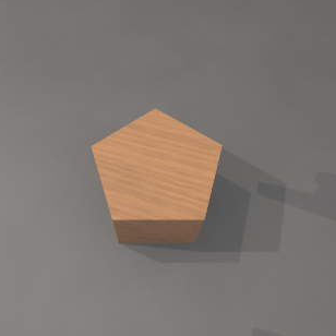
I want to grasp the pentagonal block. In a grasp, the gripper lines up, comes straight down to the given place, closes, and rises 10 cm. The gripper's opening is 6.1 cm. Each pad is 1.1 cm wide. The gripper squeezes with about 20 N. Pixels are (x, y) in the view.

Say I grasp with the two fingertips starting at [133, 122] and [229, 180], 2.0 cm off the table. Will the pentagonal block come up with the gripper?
Yes.
